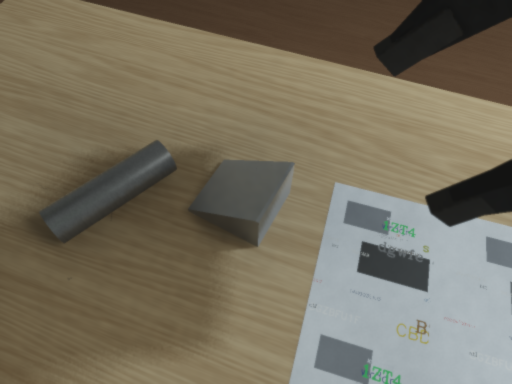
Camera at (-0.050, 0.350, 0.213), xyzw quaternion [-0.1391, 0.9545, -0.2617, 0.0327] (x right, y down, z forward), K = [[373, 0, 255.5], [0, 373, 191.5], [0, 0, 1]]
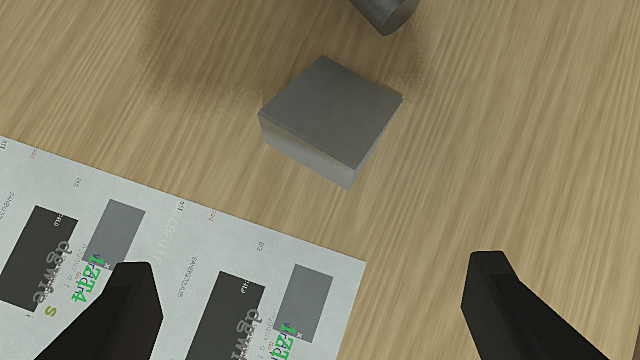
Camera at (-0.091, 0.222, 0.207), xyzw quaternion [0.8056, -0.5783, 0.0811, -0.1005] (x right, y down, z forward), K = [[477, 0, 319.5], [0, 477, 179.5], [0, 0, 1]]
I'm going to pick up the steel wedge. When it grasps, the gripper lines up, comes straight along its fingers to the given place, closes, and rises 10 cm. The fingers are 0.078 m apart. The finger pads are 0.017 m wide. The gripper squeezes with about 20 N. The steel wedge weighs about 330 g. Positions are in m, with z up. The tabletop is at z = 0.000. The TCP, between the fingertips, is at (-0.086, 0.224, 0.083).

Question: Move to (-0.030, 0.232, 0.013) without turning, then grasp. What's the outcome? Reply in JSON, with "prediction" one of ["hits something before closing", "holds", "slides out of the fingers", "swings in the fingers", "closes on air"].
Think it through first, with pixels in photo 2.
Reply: Open fingertips: (245, 160) and (427, 155)
Their height above the table: 0.013 m
Way in: clear.
The fingers overlap it by 0.023 m from their tips.
They meet a corner or a slope.
That's too steep for friction to hold.
Answer: {"prediction": "slides out of the fingers"}

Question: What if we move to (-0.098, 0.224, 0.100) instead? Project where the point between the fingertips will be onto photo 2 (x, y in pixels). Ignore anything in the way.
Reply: (295, 336)

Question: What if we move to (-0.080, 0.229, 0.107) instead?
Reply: (298, 246)

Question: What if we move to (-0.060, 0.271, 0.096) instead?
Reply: (165, 121)

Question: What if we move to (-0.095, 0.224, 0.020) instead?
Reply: (305, 314)
